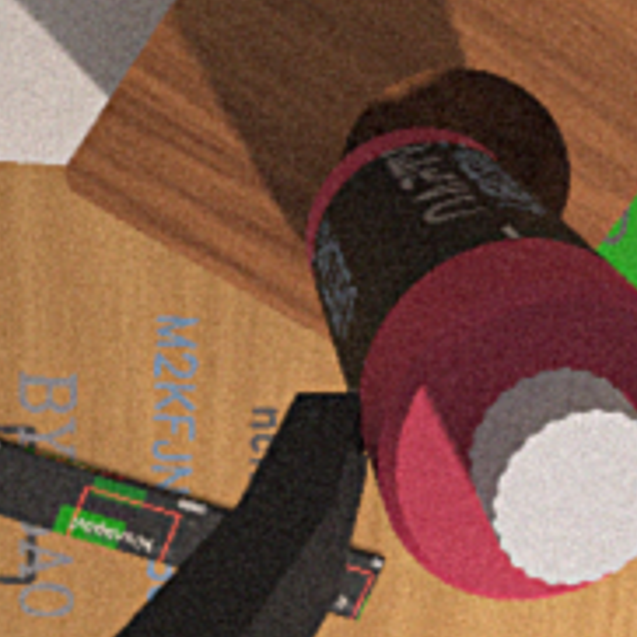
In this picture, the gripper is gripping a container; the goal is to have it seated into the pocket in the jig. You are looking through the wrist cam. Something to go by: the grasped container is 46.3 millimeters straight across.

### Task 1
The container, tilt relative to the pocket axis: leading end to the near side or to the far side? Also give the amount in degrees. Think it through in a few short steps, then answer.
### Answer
Leading end at (415,232)
50 mm back along its center line: (473,322)
If it were straight, that would be at (419,340)
The difference has a component of 9.8 px to the near side
At about 5.43 px/mm, that's 9.8 / 5.43 = 1.8 mm
Its rear end leans asin(1.8 / 50) = 2° that way, so its leading end points to the far side
Answer: Far side, 2 deg
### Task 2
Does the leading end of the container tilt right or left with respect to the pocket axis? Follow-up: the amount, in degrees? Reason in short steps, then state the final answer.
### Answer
Leading end at (415,232)
50 mm back along its center line: (473,322)
If it were straight, that would be at (419,340)
The difference has a component of 54.6 px right
At about 5.95 px/mm, that's 54.6 / 5.95 = 9.2 mm
Its rear end leans asin(9.2 / 50) = 11° that way, so its leading end points left
Answer: Left, 11 deg
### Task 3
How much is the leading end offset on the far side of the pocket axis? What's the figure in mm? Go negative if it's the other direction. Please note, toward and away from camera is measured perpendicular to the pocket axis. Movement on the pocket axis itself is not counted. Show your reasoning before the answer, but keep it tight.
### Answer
Leading end at (415,232), pocket at (455,180)
Gap along the axis ≈ 6.5 mm
Pushed straight in, it lands at (415,221)
Its miss has a component of 36.9 px to the far side
Scale that way ≈ 4.37 px/mm
Offset = 36.9 / 4.37 = 8.4 mm
Answer: 8.4
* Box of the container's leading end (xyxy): [314, 135, 511, 326]
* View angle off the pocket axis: 19 deg
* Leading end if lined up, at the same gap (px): (457,190)
